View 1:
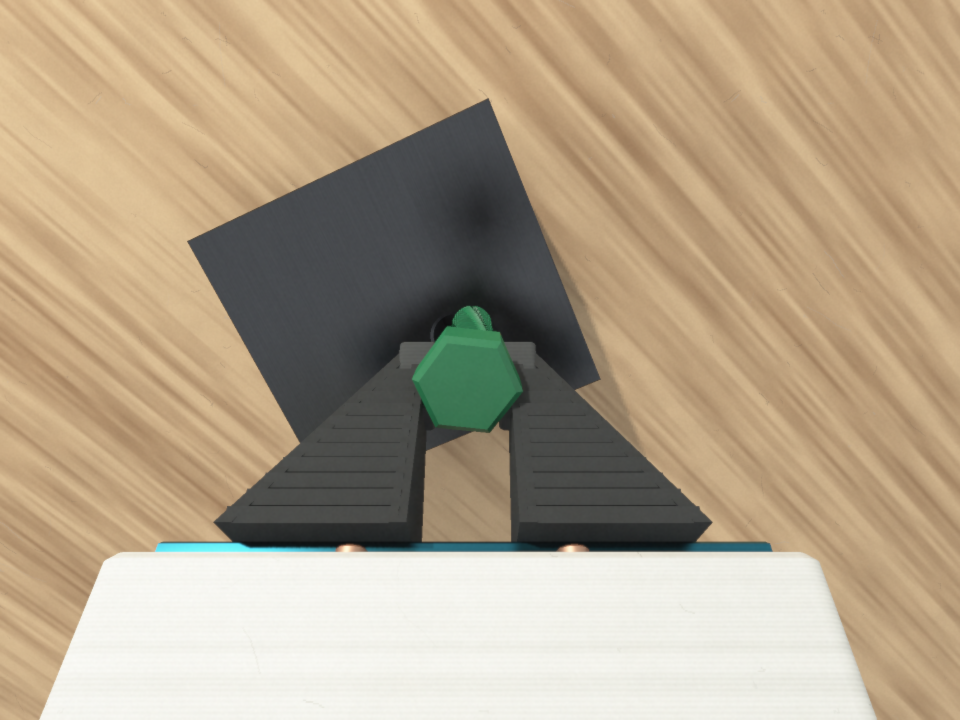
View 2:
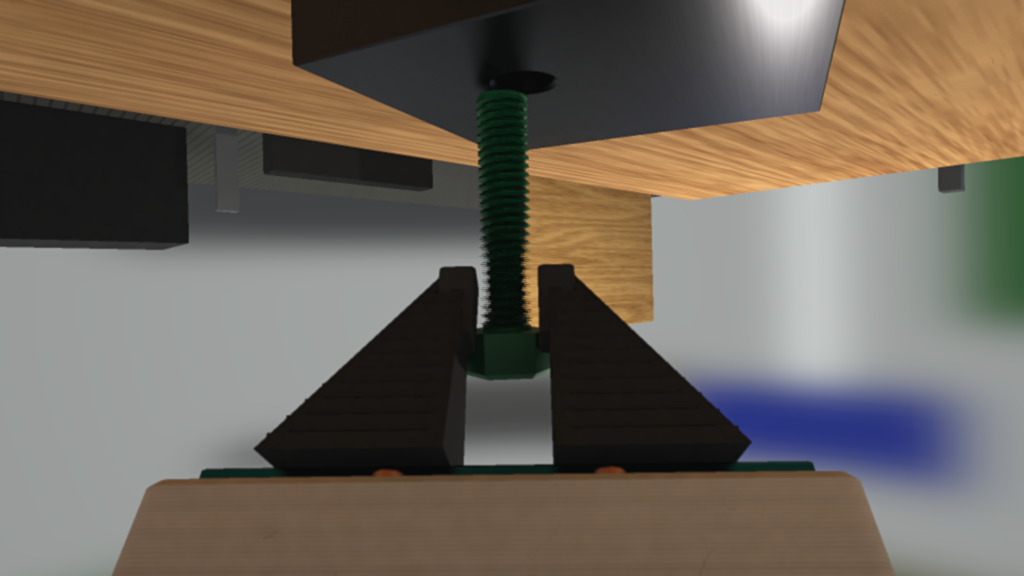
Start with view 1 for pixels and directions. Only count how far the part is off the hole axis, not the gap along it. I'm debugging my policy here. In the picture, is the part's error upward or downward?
Upward
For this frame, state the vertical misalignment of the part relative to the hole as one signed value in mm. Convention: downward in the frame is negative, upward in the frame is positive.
+4 mm
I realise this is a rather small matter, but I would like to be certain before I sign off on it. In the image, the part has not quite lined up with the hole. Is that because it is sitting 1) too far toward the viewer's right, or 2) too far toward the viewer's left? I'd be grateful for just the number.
1
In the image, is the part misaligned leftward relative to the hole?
No
